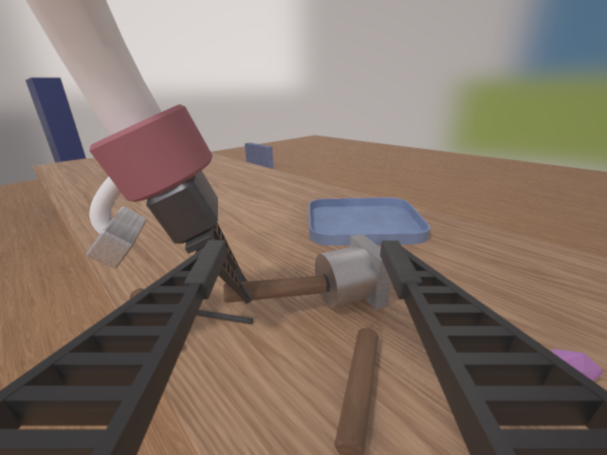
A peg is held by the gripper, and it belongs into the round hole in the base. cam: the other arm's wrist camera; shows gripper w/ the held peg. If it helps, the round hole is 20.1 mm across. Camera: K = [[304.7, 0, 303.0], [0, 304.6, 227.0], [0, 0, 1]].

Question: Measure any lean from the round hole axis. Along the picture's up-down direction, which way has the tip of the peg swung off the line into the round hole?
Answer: Downward

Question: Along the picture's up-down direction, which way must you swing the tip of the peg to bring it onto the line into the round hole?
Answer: Upward

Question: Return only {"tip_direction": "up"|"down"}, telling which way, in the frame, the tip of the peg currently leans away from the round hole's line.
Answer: {"tip_direction": "down"}
